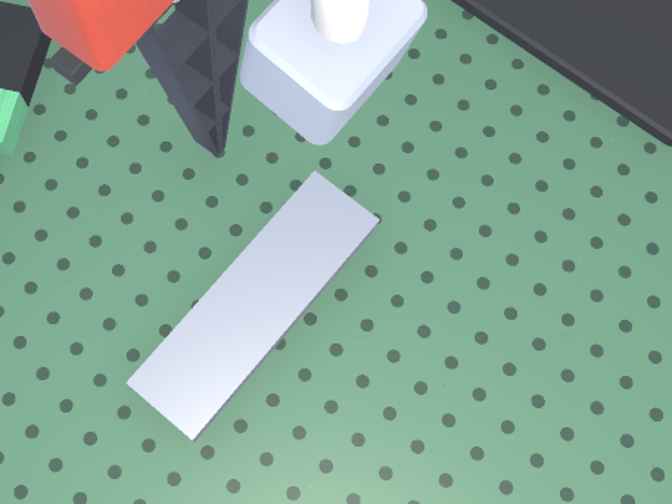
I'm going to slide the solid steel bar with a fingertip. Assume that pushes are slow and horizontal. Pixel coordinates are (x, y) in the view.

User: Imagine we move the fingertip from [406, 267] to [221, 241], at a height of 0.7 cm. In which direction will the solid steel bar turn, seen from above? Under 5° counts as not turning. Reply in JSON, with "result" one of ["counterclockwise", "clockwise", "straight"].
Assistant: {"result": "counterclockwise"}
